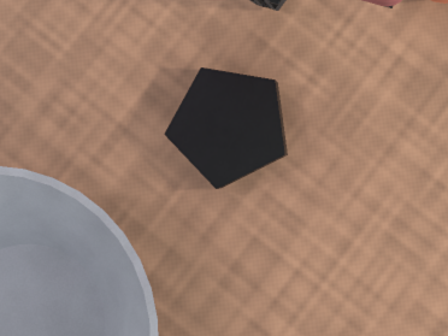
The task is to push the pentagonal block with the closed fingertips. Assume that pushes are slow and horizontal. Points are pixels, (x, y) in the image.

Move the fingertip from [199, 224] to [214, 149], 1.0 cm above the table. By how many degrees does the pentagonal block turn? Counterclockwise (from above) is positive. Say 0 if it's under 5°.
0
